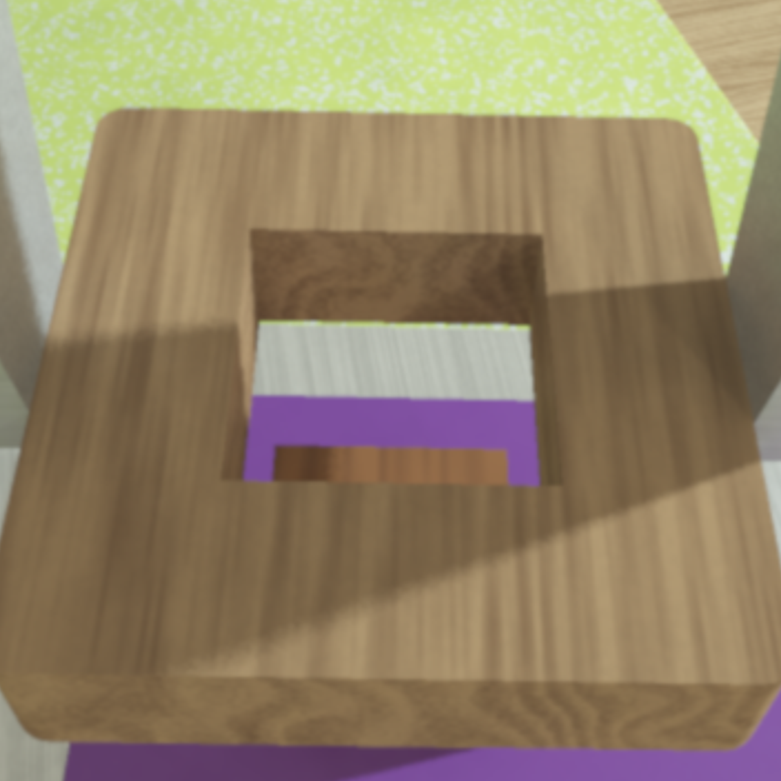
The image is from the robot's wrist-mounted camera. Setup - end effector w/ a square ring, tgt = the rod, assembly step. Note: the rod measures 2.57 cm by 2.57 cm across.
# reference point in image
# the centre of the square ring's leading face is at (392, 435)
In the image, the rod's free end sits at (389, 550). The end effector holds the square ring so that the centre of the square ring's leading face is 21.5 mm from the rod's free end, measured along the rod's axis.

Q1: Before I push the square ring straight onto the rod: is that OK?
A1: Yes. It's lined up and straight, so guide it straight on.
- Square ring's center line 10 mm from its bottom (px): (393, 370)
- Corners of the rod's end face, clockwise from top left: (274, 444), (507, 449), (517, 669), (255, 664)
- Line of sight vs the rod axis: 29°
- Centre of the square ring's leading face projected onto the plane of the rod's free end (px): (389, 550)
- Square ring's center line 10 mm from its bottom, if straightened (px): (394, 370)
